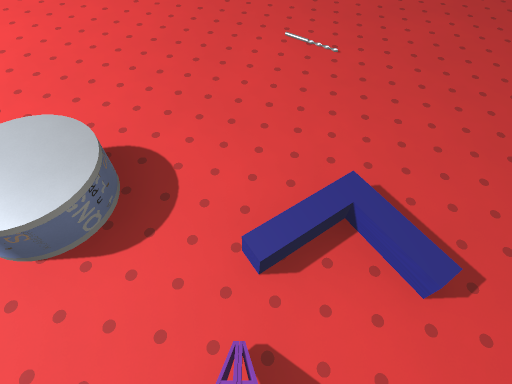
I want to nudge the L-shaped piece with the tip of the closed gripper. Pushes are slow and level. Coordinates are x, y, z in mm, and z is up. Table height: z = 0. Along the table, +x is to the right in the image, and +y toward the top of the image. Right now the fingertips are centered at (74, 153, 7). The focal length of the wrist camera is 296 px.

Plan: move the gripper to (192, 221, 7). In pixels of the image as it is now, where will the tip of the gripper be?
(434, 222)

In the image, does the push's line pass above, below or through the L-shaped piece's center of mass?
Below it

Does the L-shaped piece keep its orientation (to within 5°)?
No.
